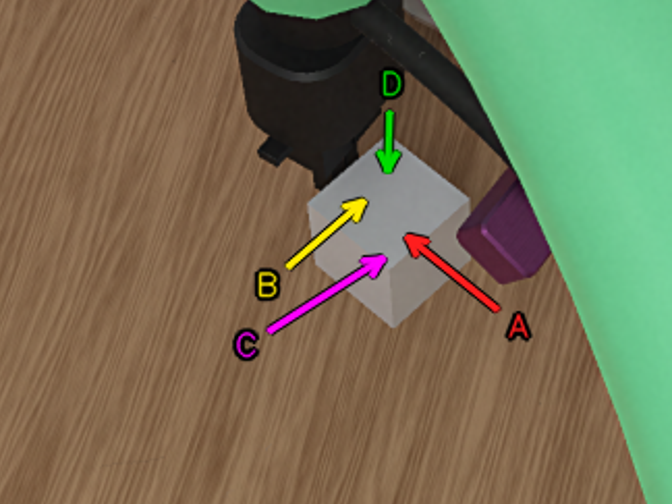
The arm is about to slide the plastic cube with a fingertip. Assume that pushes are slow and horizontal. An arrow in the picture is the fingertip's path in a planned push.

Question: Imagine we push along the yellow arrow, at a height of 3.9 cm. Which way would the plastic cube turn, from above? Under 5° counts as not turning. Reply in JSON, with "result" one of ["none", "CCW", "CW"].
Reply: {"result": "CW"}
